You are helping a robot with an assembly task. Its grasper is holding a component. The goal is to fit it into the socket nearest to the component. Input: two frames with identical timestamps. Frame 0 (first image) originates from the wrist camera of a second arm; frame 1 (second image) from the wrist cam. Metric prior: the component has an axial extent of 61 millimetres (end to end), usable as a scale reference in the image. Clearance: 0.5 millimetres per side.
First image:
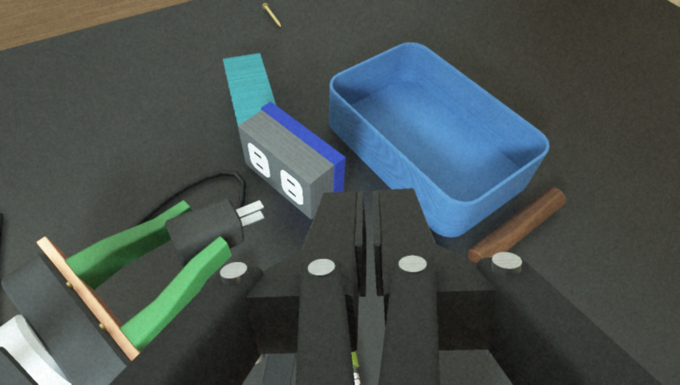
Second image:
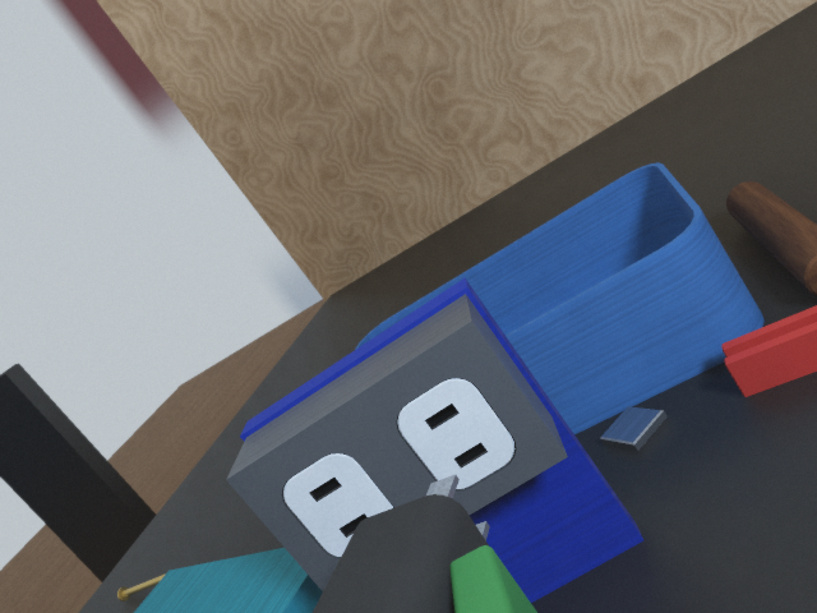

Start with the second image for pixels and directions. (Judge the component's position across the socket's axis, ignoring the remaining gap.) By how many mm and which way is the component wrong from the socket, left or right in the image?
0.7 mm left
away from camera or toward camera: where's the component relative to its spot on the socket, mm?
away from camera, 2.7 mm
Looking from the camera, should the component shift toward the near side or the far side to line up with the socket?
Near side
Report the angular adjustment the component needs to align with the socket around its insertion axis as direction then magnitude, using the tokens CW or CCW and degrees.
CCW 2.8
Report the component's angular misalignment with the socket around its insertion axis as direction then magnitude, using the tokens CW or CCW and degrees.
CW 2.8
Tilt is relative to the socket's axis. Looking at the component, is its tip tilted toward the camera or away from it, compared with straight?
toward
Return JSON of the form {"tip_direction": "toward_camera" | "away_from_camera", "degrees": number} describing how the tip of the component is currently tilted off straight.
{"tip_direction": "toward_camera", "degrees": 4.0}
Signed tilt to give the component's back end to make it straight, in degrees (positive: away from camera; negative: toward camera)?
-4.0°
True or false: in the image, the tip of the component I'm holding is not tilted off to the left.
True
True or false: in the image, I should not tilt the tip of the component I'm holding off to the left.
False
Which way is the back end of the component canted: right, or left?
It's canted left.
